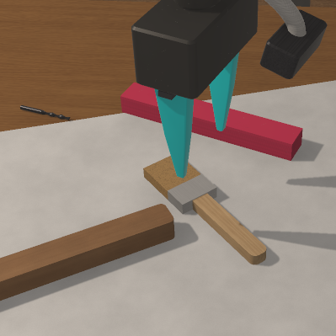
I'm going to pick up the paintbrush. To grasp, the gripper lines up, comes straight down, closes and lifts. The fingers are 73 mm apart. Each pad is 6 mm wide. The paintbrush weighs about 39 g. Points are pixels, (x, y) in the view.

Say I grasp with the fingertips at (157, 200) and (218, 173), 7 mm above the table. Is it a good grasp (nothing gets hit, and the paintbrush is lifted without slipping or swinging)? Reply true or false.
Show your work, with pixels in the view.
Way in: clear.
The fingers overlap it by 6 mm from their tips.
Width at the pads: 41 mm
Once gripped, the pads press on it head-on.
Weight: about 39 g
Center of mass: (198, 200), 24 mm horizontally from the middle of where it's gripped
The pads can hold that.
Answer: true
